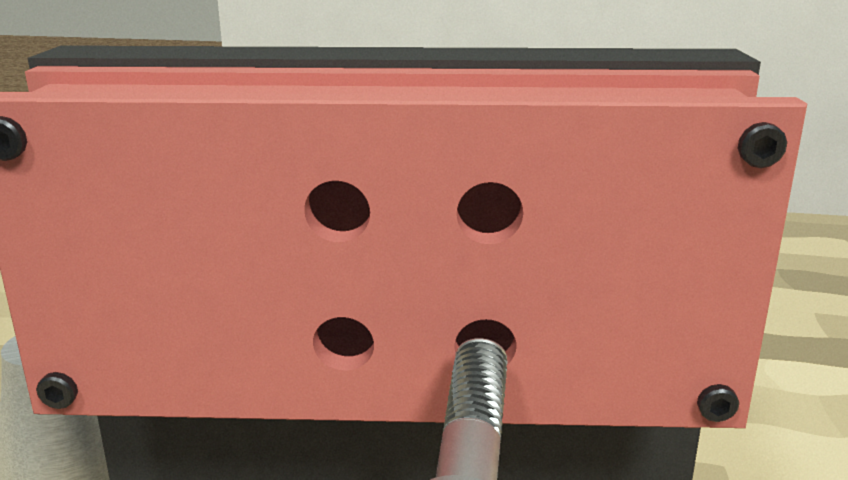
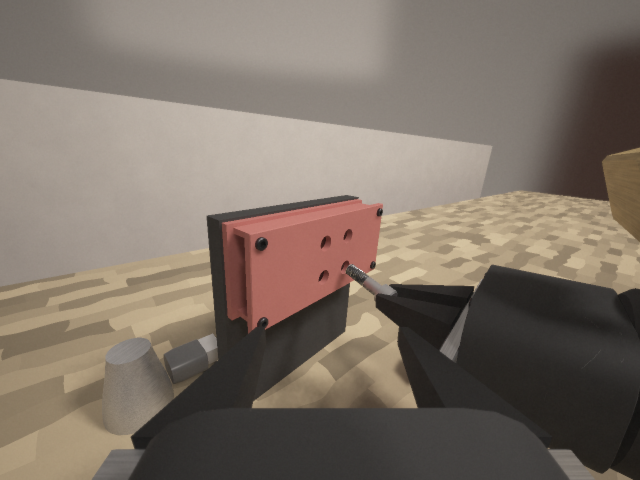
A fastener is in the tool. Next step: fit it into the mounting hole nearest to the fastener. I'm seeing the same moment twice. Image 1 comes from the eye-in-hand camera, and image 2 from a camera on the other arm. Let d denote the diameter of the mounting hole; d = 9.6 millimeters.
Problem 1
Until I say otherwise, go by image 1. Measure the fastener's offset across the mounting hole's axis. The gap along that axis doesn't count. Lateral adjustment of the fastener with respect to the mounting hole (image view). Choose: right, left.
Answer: Right
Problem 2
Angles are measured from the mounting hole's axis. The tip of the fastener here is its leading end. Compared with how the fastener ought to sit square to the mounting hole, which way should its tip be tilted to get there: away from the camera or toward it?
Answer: Away from the camera
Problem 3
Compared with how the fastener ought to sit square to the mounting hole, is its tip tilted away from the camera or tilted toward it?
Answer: Toward it
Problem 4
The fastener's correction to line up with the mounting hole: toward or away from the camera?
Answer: Away
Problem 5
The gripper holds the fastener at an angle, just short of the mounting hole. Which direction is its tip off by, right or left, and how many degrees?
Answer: Right, 7 degrees
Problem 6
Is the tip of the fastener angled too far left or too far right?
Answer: Too far right
